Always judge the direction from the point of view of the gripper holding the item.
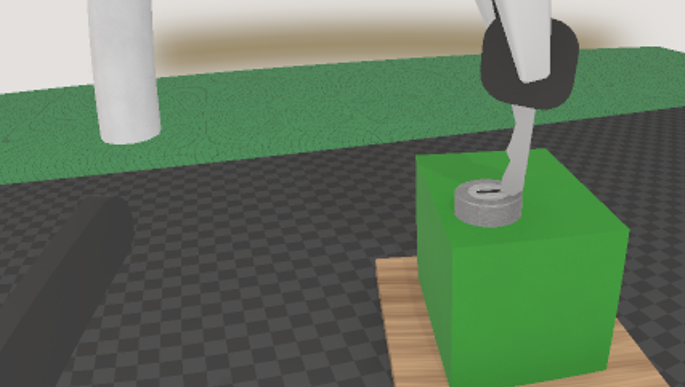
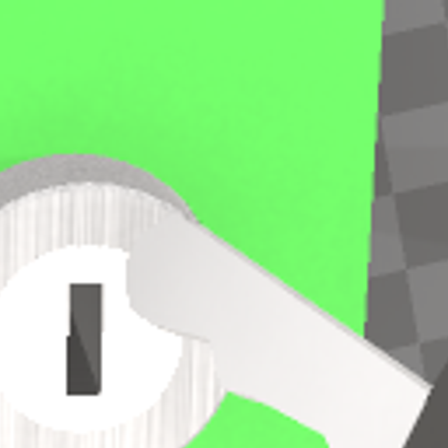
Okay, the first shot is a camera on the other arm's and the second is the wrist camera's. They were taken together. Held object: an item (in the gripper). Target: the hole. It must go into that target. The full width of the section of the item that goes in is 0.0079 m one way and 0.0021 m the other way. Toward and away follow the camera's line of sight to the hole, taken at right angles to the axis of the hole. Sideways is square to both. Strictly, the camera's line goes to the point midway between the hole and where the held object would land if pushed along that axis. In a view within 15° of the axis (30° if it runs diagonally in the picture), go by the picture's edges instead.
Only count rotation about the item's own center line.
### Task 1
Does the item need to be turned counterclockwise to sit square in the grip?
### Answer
yes
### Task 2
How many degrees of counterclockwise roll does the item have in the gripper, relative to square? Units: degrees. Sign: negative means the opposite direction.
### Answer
-26
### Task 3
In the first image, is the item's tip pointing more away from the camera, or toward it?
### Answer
away
